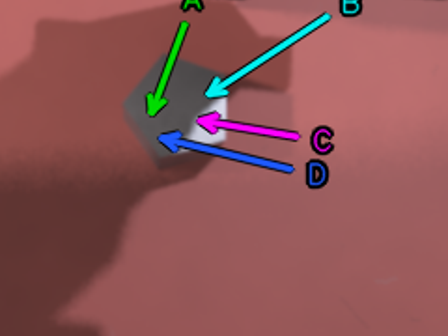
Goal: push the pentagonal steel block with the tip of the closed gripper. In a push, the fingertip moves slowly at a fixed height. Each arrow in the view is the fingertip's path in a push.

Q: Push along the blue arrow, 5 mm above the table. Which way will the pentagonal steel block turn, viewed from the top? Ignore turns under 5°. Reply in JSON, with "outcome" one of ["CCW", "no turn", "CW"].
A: {"outcome": "CW"}

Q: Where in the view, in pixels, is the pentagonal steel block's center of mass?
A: (177, 113)

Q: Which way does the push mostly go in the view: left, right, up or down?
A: left
